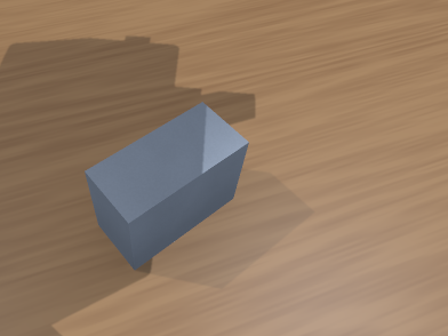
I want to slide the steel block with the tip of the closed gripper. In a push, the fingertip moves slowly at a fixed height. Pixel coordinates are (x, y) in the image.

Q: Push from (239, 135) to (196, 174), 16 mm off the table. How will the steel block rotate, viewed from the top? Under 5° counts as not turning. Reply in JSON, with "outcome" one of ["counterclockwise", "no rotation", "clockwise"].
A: {"outcome": "no rotation"}
